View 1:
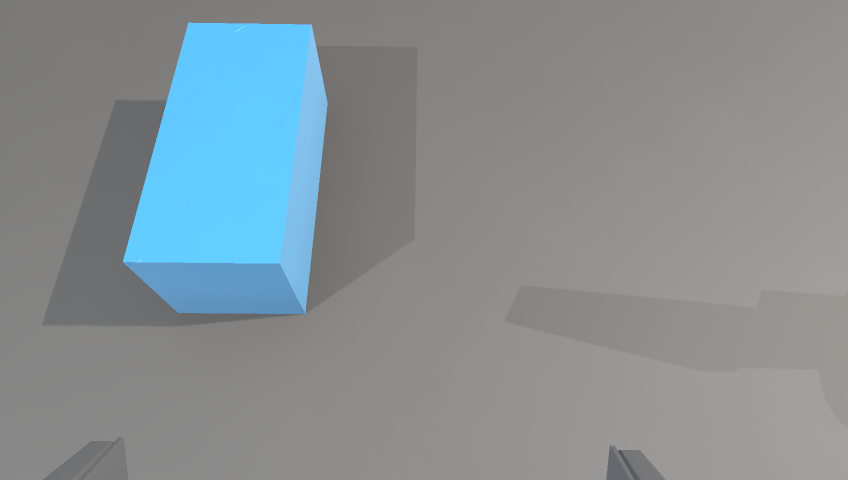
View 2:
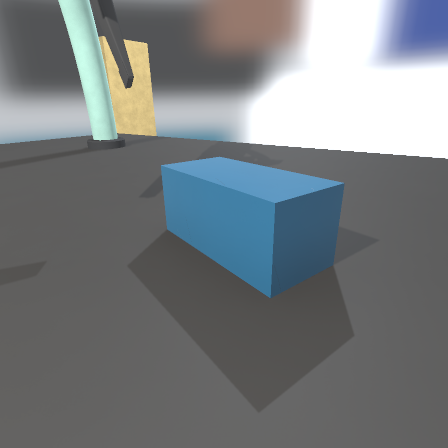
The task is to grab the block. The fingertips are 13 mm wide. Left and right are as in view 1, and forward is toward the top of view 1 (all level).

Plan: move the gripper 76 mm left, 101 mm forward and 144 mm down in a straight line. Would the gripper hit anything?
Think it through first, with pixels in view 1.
Path of the gripper's tip: [367, 469] to [249, 285]
Height above the table: 117 mm to -27 mm
After 151 mm, a finger hits the table at [372, 318].
Answer: Yes
